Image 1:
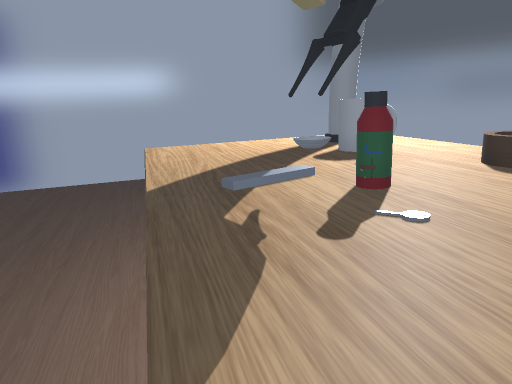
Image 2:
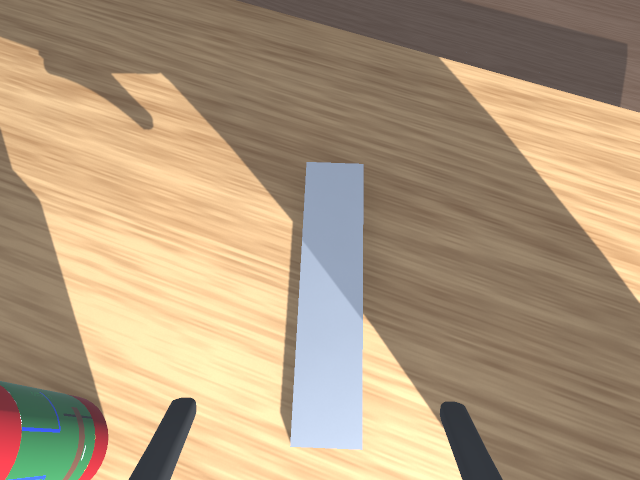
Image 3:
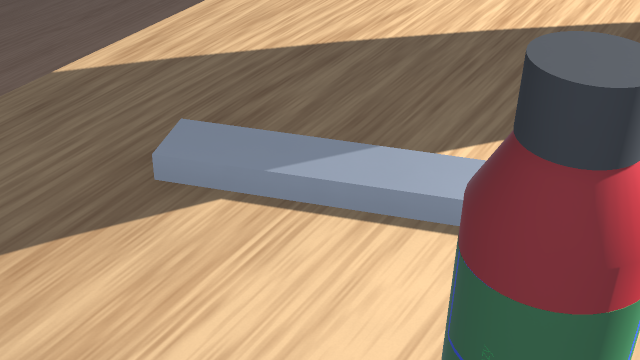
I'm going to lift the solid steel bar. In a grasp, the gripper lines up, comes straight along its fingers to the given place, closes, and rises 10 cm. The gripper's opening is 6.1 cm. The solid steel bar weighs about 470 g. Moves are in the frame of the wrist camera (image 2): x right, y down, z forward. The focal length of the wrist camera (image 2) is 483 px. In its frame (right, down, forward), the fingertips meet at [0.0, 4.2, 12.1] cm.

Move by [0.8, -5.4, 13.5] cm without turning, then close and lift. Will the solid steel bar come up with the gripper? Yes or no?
No

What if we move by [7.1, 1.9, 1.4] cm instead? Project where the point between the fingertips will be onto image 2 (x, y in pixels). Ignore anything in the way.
[572, 460]

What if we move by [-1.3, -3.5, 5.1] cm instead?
[283, 259]
